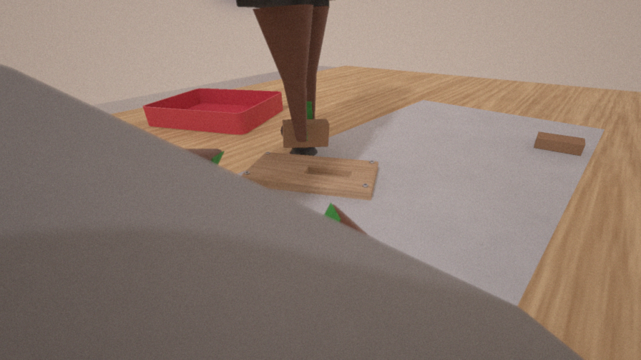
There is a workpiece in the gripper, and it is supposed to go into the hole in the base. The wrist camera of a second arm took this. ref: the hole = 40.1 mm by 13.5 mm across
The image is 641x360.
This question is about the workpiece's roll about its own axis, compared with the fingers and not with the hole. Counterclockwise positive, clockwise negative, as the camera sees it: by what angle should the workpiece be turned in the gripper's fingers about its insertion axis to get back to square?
-24°

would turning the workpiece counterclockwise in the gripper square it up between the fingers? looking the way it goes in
no

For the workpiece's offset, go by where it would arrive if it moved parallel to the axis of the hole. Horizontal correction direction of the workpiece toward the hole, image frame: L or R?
R

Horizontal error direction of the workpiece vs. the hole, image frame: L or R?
L

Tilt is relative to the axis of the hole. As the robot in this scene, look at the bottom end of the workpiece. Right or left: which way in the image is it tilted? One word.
left

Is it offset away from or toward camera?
Away

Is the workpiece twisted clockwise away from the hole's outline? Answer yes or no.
No
